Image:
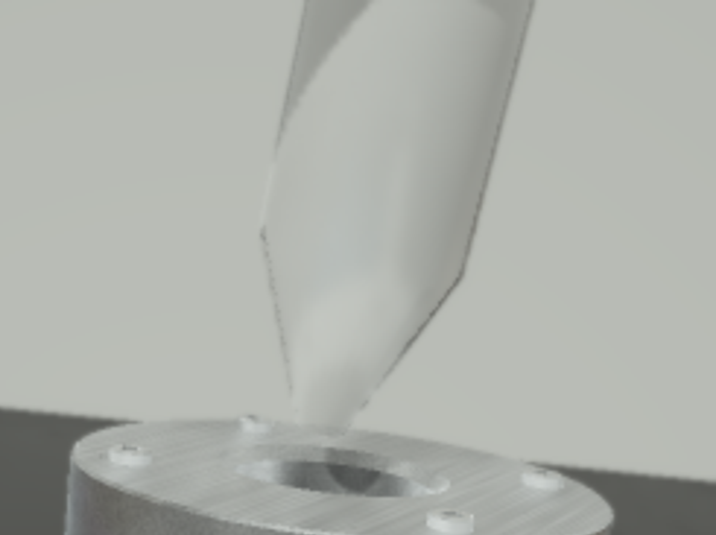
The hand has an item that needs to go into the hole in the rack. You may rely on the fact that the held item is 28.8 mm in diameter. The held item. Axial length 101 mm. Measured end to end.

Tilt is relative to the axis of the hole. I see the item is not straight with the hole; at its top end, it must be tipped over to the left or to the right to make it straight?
It must be tipped to the left.
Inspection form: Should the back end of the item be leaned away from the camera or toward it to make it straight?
The back end should be leaned 11° away from the camera.
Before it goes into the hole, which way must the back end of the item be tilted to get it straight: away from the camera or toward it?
The back end must be tilted 11° away from the camera.
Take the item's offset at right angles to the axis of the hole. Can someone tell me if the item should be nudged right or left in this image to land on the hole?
It should be nudged right.
